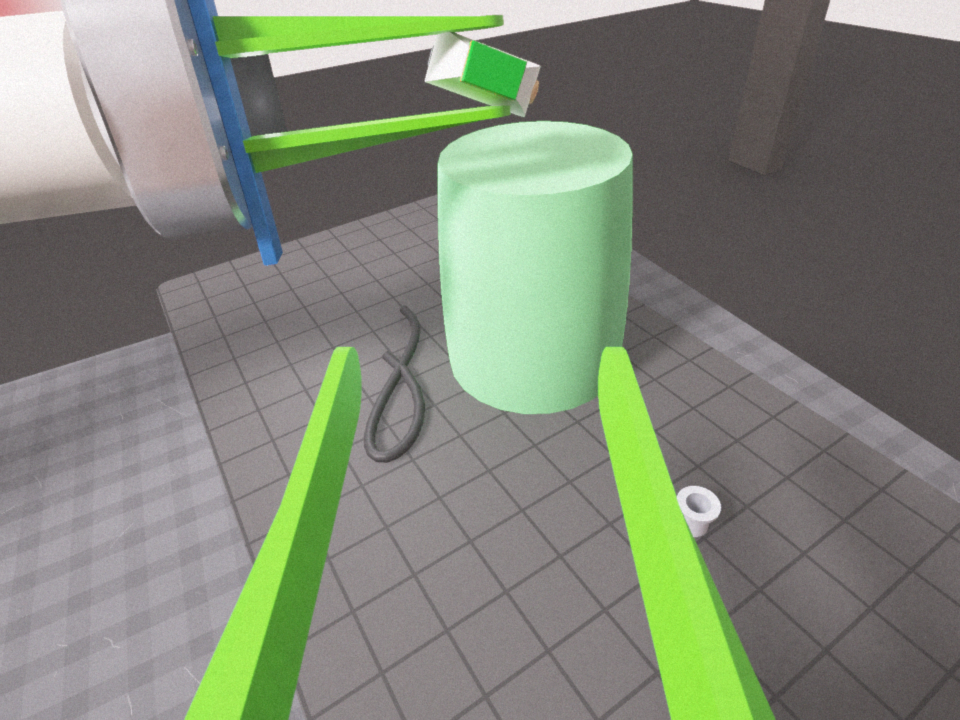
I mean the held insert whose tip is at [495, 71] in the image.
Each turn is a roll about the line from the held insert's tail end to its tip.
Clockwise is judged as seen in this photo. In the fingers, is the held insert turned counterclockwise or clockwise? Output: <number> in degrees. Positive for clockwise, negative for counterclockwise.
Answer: +24.4

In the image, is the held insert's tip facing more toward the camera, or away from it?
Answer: Toward
